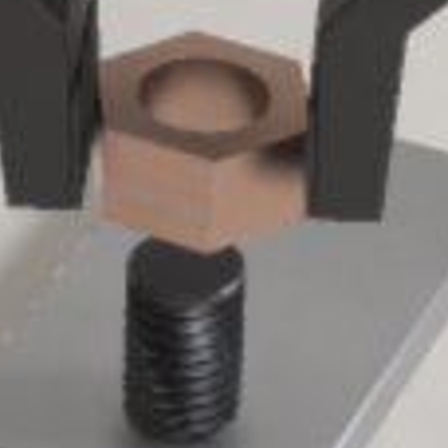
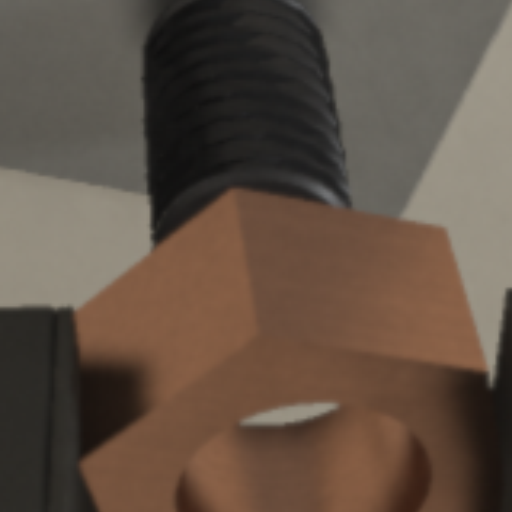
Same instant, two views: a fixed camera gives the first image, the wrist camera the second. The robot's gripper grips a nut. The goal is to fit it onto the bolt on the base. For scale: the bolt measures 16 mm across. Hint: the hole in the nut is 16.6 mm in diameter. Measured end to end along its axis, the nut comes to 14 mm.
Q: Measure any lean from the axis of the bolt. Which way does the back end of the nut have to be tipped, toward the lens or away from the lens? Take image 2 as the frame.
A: Away from the lens

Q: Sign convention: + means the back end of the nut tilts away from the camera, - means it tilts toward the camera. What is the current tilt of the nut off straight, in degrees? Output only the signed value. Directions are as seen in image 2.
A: -2

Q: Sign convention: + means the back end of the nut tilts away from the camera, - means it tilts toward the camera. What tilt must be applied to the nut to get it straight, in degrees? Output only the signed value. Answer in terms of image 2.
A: +2

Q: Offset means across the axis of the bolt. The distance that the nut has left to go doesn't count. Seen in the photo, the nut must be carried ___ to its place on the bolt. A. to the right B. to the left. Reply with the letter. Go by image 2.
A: B

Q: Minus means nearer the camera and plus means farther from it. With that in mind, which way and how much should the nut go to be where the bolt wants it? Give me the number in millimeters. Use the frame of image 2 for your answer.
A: +1.7 mm

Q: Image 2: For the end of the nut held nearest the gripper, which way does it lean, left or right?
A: right

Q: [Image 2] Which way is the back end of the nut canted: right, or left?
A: It's canted right.

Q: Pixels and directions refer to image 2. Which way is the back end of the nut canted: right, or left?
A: It's canted right.
